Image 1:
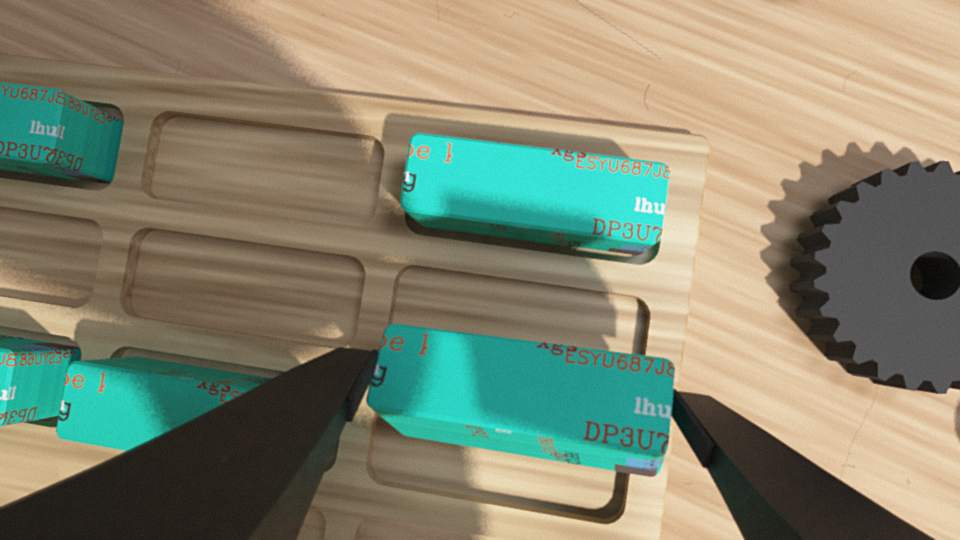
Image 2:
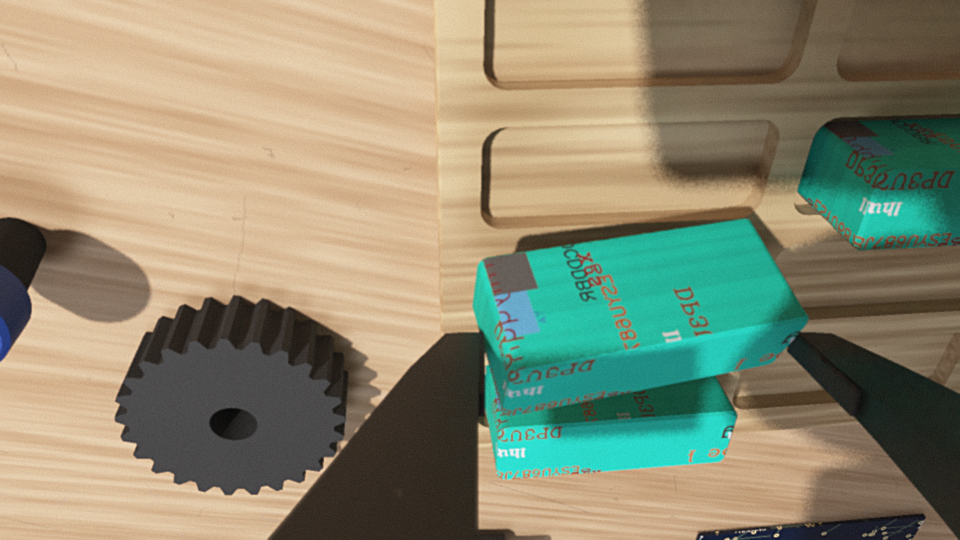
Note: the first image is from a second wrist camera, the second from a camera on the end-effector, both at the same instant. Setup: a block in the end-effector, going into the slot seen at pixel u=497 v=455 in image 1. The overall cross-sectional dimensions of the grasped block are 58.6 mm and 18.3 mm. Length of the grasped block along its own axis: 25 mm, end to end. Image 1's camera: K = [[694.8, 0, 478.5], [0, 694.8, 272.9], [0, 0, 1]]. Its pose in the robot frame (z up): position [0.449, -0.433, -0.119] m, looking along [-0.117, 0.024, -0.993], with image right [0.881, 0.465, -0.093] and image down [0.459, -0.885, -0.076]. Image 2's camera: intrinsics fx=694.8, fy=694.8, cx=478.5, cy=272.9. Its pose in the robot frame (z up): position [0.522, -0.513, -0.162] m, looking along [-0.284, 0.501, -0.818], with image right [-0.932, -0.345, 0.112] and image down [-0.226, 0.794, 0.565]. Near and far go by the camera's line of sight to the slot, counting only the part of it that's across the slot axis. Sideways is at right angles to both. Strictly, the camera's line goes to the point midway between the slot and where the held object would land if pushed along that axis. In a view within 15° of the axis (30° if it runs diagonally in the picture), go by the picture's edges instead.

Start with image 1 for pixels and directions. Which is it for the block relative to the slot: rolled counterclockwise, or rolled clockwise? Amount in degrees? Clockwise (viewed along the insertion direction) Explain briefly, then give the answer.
Across its leading end, its midline runs from (410, 397) to (660, 435)
Matched to the slot, that would run from (410, 397) to (660, 435)
So it's rolled about 0°
Answer: 0°
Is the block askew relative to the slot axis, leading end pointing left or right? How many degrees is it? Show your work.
Leading end at (529, 415)
20 mm back along its center line: (518, 390)
If it were straight, that would be at (527, 428)
The difference has a component of 9.0 px left
At about 5.05 px/mm, that's 9.0 / 5.05 = 1.8 mm
Its back end leans asin(1.8 / 20) = 5° that way, so its leading end points right
Answer: right, 5°
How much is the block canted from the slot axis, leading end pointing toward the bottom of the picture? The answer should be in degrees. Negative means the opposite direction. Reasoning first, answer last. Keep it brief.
Leading end at (529, 415)
20 mm back along its center line: (518, 390)
If it were straight, that would be at (527, 428)
The difference has a component of 36.6 px toward the top of the picture
At about 5.11 px/mm, that's 36.6 / 5.11 = 7.2 mm
Its back end leans asin(7.2 / 20) = 21° that way, so its leading end points toward the bottom of the picture
Answer: 21
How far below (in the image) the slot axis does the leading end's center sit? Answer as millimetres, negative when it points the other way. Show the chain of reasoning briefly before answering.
Leading end at (529, 415), slot at (497, 455)
Gap along the axis ≈ 14.2 mm
Pushed straight in, it lands at (530, 408)
Its miss has a component of 47.7 px toward the top of the picture
Scale that way ≈ 4.13 px/mm
Offset = 47.7 / 4.13 = 11.5 mm
Answer: -11.5
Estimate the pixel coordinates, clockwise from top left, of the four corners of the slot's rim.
(378, 386), (636, 427), (622, 527), (363, 482)
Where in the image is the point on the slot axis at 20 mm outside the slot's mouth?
(491, 472)
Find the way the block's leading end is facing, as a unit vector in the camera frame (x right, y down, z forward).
[0.18, 0.43, 0.89]
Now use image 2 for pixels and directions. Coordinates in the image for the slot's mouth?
(628, 175)
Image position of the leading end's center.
(610, 262)
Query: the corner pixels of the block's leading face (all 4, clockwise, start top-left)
(480, 258), (748, 217), (719, 265), (474, 306)
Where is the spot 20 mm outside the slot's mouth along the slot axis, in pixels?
(658, 222)
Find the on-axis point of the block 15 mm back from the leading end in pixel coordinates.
(636, 322)
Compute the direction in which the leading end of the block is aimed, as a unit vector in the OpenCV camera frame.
[-0.24, -0.80, 0.55]
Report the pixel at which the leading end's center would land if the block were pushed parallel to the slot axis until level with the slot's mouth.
(593, 227)
